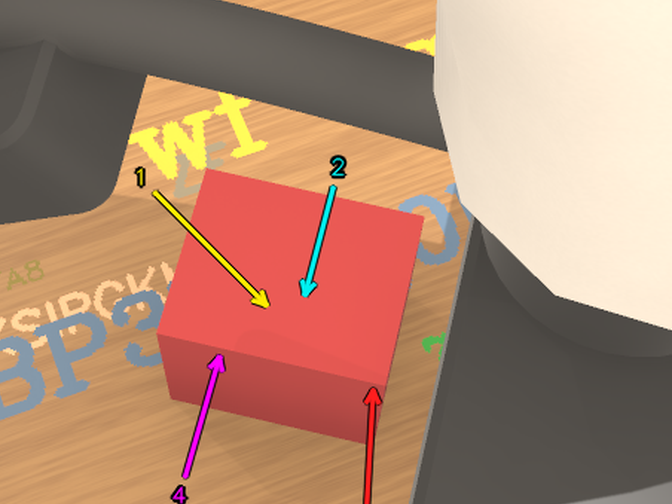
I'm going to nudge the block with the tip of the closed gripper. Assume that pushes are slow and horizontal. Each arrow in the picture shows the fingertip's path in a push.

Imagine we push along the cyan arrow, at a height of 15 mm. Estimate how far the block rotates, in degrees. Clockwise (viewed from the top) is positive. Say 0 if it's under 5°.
0
